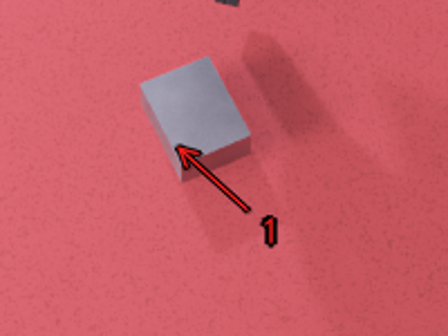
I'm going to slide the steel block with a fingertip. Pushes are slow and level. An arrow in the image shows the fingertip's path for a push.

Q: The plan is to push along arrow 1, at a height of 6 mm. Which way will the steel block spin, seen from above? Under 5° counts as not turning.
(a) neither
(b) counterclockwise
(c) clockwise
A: c
